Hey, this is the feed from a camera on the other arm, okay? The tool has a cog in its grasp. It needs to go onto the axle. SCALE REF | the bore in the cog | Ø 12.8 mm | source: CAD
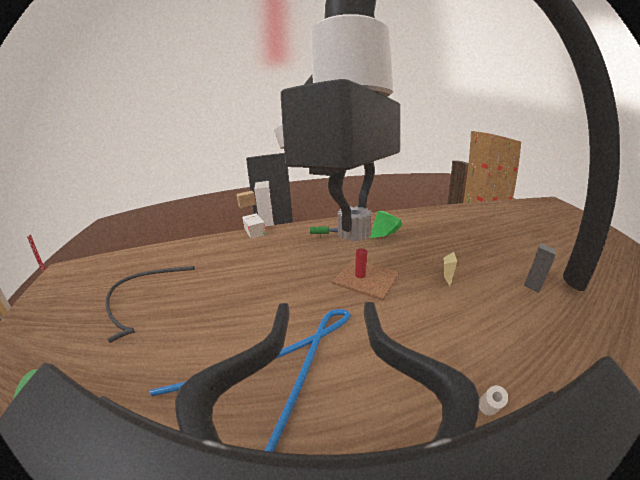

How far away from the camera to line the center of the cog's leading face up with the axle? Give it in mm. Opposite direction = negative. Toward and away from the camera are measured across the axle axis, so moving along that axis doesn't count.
-4.1

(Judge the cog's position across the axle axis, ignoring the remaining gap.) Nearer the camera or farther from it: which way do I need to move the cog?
Nearer the camera.

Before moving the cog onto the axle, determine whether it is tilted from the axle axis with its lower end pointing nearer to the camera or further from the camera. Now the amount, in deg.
0°
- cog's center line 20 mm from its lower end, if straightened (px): [354, 215]
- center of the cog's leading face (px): [354, 234]
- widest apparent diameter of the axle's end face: 12 px
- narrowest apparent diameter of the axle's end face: 6 px
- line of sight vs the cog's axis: 64°
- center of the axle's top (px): [361, 251]
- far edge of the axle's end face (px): [361, 248]
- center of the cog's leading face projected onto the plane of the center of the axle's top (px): [354, 249]
